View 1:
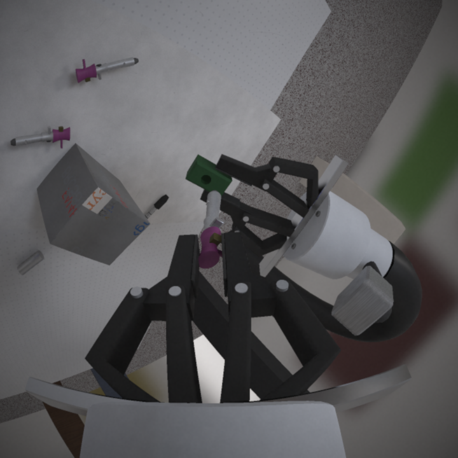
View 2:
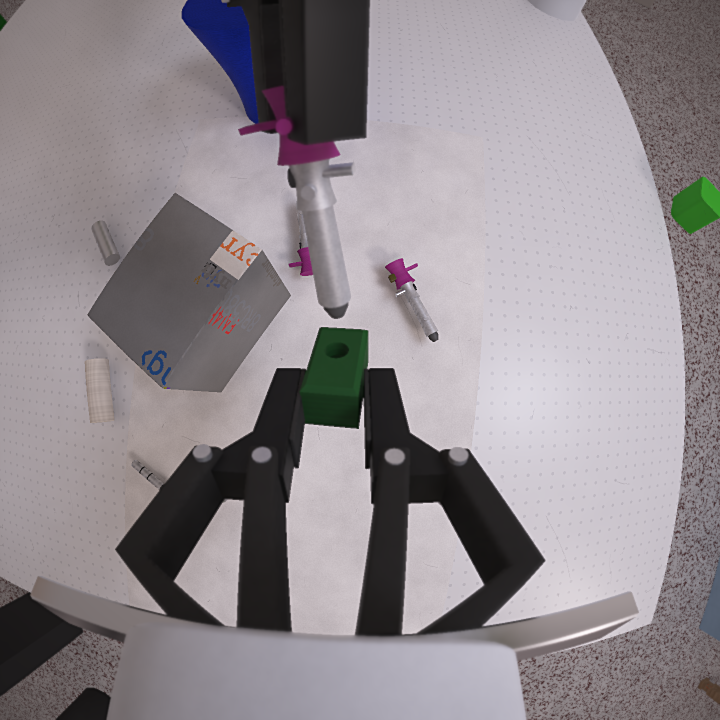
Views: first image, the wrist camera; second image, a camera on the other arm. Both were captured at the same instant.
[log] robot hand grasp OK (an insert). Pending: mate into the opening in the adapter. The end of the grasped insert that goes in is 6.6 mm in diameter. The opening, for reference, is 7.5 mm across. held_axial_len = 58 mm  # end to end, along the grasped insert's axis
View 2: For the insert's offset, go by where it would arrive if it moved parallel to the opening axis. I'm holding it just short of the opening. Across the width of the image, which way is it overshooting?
To the right.
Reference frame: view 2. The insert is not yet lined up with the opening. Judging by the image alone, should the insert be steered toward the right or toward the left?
Toward the left
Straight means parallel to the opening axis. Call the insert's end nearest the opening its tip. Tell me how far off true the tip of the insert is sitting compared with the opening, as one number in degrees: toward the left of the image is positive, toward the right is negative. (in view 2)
-6.5°
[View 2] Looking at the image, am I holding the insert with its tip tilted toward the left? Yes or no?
No
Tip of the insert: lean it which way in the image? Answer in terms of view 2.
Left
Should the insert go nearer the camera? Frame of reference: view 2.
No
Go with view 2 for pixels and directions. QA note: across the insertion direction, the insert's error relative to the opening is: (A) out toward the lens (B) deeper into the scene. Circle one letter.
A
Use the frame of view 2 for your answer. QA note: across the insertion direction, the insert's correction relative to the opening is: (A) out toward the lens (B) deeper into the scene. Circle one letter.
B
